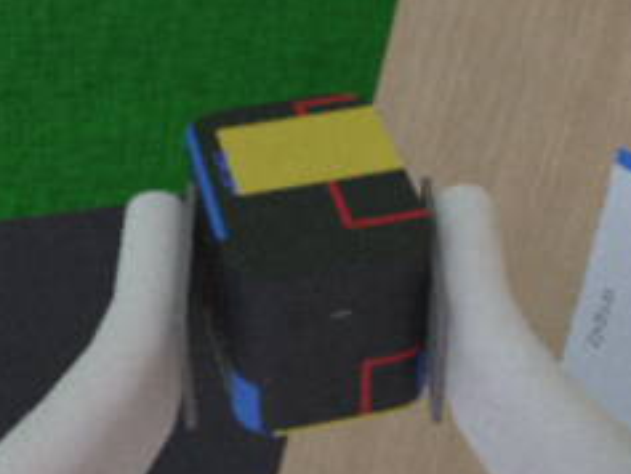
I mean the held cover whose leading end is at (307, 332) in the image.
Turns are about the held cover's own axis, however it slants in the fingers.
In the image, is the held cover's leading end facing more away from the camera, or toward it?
away
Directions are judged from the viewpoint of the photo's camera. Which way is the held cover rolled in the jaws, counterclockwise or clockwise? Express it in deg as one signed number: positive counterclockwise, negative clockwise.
13
